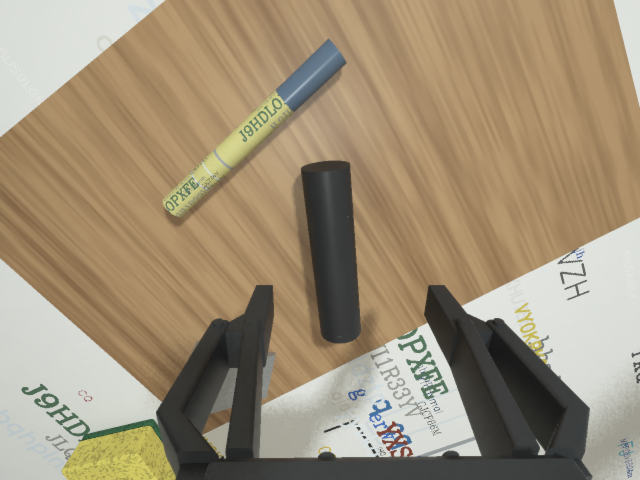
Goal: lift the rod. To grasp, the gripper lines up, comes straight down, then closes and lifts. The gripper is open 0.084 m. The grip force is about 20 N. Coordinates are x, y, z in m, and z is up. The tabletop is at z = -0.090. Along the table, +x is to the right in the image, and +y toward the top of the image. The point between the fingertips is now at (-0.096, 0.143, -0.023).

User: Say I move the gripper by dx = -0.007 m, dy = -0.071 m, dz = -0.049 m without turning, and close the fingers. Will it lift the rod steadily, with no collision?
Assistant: No.
